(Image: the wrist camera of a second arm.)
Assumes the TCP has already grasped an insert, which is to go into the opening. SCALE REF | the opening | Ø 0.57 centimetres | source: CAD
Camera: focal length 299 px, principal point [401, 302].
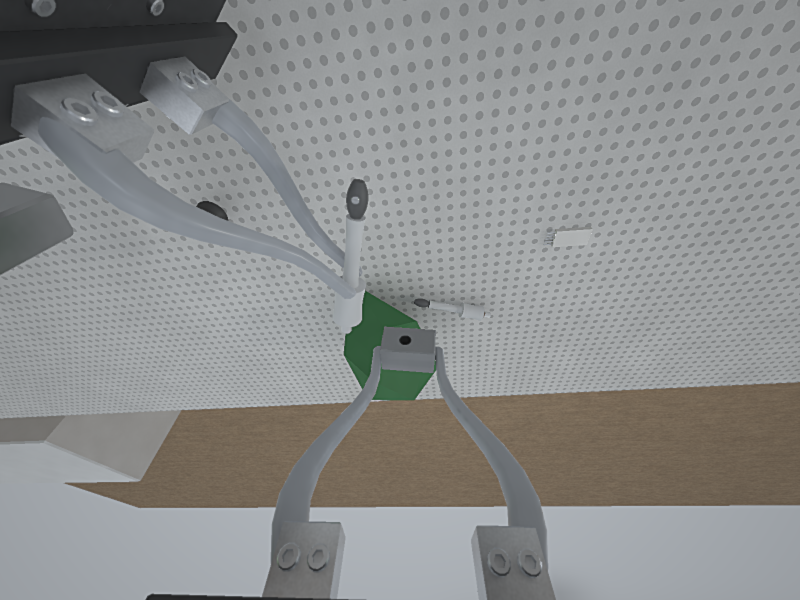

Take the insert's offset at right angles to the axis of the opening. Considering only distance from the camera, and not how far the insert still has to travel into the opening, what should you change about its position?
Move it closer to the camera
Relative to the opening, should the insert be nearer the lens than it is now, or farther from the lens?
Nearer
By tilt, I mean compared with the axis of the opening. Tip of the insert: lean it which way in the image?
Right
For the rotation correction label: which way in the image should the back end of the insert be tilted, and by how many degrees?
Left, 12°
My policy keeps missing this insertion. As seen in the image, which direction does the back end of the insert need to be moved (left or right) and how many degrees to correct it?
Left, 12 degrees
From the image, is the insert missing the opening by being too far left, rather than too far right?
Yes
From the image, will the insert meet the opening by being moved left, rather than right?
No
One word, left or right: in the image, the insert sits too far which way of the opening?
left
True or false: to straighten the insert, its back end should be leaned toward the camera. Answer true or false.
true
